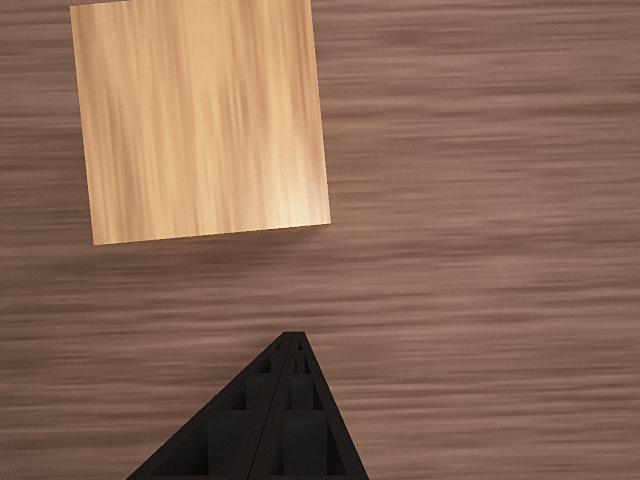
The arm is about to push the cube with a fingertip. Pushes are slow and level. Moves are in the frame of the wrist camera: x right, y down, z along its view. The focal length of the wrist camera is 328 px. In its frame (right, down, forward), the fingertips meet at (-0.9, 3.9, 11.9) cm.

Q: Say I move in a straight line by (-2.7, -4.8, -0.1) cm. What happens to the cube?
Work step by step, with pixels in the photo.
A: The push goes from (294, 348) to (219, 216).
In the photo, it goes mostly up.
The center of mass is at (232, 147). Projected to the push's height, it's at (248, 162).
The push's line passes left of the center of mass.
Pushing up, left of the center of mass, turns it clockwise.
Answer: It slides, and turns clockwise by about 10° (seen from above).

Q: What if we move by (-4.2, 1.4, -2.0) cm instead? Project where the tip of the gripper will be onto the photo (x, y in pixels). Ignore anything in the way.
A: (148, 415)

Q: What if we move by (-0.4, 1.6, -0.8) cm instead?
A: (281, 403)

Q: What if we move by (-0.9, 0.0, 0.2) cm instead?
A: (270, 346)

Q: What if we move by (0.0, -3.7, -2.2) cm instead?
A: (288, 249)
